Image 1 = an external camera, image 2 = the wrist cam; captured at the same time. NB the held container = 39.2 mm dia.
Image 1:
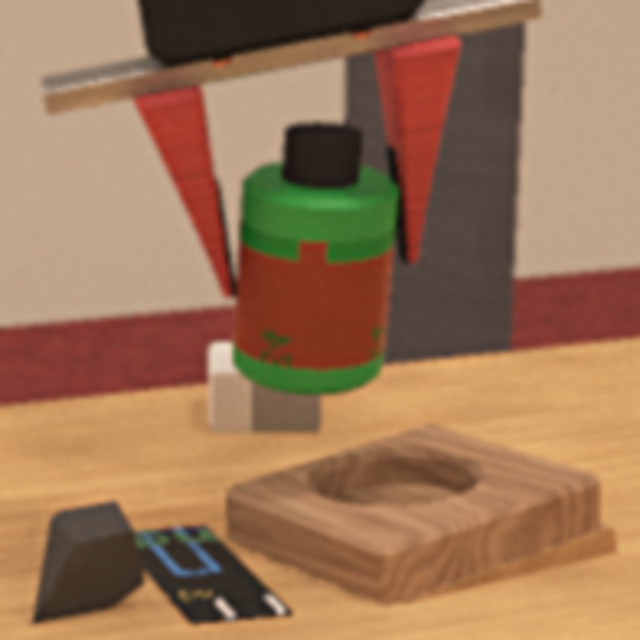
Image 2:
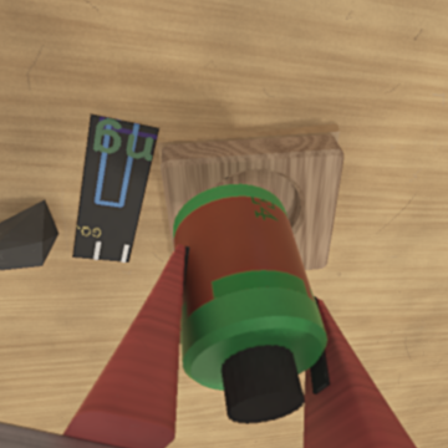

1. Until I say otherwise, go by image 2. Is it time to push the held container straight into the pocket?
Not yet. Tilt the held container's rear end 8 deg closer to the camera, pivoting on its leading end. Shift the held container 9.7 mm right and 20.5 mm farther from the camera. Then push it straight in.
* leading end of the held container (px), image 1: (306, 370)
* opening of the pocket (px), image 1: (395, 476)
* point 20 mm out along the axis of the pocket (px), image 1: (391, 403)
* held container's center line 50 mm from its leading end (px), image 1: (319, 184)
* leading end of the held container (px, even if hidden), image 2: (229, 222)
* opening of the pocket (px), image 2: (254, 214)
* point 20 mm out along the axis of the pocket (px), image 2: (260, 245)
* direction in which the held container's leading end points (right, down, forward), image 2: [-0.17, -0.72, 0.67]
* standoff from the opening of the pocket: 28.0 mm
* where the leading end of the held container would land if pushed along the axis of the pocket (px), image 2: (223, 179)
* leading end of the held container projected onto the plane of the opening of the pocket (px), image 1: (312, 471)
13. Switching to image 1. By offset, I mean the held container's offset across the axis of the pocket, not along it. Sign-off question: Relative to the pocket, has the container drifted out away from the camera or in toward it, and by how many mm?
Out away from the camera, 7.2 mm
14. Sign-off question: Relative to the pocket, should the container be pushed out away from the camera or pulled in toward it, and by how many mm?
In toward the camera, 7.2 mm
